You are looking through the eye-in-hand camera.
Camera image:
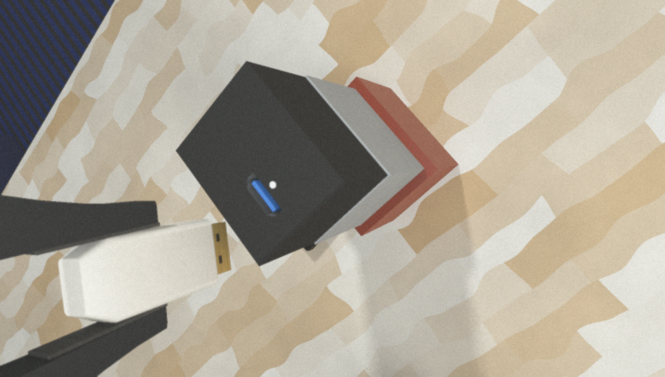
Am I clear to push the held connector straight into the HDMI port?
Not yet. Turn the held connector 35° counterclockwise, as seen from its back end. Move the held connector 11.3 mm up in the image and 11.2 mm toward the camera. Then guide it straight in.
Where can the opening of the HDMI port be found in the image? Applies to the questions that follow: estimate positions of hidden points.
[262, 196]
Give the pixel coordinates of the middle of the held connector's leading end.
[223, 246]
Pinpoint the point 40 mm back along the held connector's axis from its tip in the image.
[98, 280]
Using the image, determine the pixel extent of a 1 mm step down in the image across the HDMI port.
3.3
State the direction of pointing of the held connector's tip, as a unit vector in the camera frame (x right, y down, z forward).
[0.45, -0.07, 0.89]
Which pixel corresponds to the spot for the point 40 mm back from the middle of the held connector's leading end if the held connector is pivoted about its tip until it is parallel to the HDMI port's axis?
[101, 284]
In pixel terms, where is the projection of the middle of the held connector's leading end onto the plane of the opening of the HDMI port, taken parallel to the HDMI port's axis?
[242, 240]
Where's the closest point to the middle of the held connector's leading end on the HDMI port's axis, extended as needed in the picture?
[243, 199]
